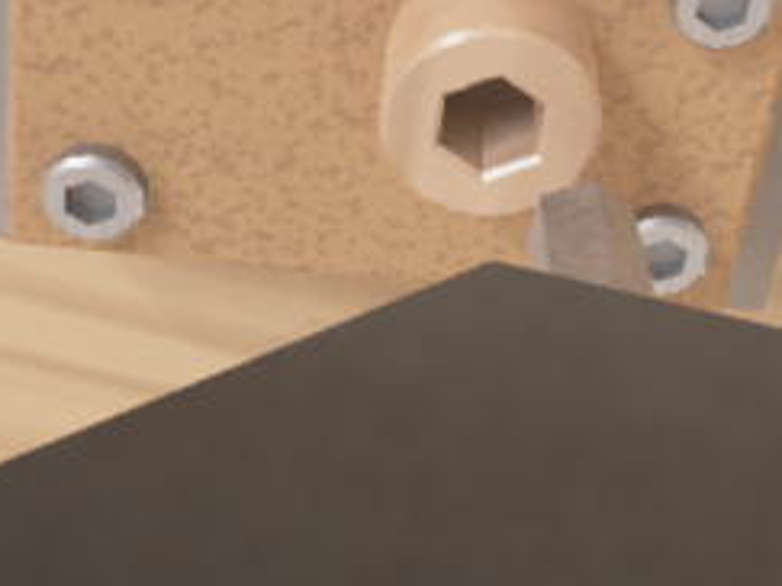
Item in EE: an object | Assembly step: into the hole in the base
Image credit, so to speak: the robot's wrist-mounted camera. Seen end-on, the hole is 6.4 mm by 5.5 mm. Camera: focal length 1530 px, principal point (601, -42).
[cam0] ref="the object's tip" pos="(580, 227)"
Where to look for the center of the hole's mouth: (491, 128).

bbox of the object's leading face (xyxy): [527, 178, 632, 274]
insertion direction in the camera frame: [-0.07, -0.44, 0.89]
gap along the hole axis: 5.3 mm
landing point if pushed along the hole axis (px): (574, 170)
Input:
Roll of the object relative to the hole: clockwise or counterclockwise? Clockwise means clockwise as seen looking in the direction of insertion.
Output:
clockwise
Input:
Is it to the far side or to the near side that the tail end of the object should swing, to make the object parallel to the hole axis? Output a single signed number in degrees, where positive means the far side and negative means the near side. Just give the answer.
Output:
9
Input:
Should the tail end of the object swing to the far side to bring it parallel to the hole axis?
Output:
yes
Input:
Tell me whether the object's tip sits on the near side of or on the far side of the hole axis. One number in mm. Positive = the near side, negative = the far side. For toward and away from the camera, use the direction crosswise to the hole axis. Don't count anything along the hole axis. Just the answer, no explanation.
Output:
-3.1
